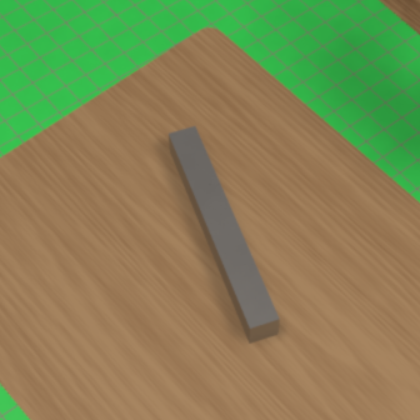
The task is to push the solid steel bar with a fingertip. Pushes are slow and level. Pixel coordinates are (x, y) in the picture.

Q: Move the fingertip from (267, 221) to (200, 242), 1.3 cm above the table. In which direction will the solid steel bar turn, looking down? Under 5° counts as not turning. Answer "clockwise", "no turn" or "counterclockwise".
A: clockwise
